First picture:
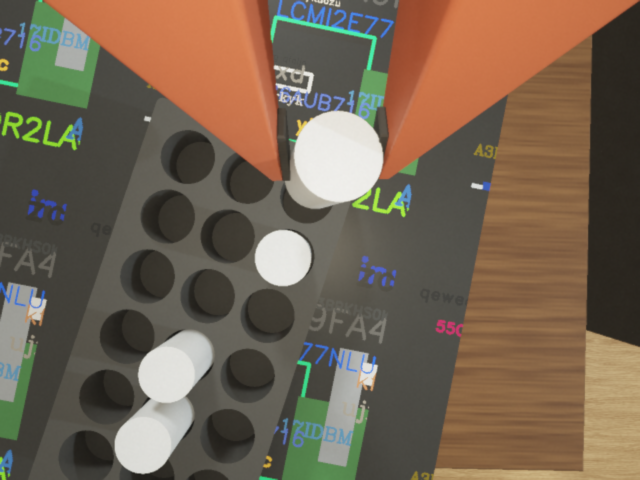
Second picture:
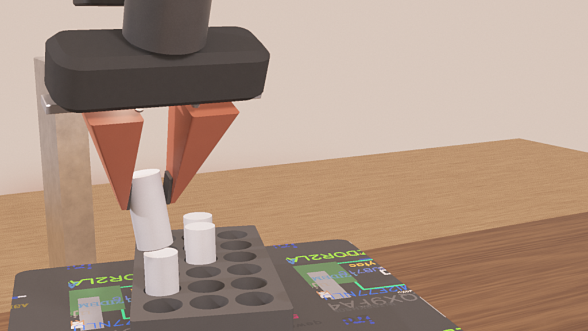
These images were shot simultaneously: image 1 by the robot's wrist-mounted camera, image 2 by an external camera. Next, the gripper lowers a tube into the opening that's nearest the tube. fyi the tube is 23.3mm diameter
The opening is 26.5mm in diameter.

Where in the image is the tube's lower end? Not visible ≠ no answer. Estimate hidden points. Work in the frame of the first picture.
[315, 178]
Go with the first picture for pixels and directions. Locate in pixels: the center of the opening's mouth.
[307, 196]
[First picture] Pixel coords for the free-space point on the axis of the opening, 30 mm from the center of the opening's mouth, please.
[305, 187]
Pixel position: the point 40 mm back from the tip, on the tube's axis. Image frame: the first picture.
[333, 162]
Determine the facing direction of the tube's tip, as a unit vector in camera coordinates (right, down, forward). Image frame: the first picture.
[-0.14, -0.04, 0.99]
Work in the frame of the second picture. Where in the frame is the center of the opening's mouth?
[163, 305]
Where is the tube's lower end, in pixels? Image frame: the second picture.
[155, 246]
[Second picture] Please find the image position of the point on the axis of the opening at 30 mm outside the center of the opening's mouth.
[161, 262]
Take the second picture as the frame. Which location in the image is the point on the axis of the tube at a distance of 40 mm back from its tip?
[144, 187]
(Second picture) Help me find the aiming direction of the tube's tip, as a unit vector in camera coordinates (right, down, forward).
[0.14, 0.97, 0.21]
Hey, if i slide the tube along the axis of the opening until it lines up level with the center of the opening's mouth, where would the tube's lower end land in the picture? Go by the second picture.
[158, 307]
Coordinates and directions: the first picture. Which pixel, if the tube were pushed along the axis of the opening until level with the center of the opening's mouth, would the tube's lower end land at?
[314, 192]
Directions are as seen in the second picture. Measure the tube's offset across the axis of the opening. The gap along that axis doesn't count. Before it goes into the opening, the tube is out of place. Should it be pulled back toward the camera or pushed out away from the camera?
Pushed out
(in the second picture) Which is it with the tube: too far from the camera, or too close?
Too close to the camera, 3 mm.
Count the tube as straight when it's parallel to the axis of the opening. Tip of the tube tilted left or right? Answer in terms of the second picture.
Right
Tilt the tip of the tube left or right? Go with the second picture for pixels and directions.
Left
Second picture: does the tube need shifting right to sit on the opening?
yes
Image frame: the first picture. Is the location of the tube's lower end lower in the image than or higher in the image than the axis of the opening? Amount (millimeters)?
higher, 2 mm
